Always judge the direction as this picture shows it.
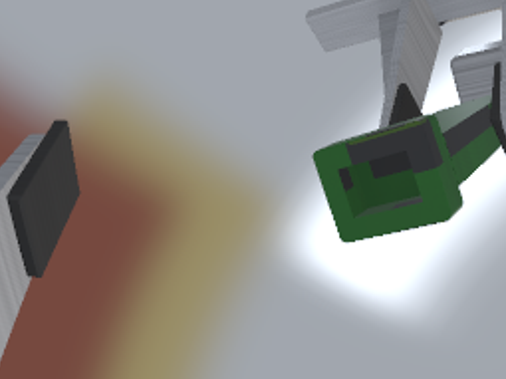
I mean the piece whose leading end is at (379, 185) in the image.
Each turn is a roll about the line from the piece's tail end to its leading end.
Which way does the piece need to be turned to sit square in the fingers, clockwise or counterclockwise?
Clockwise
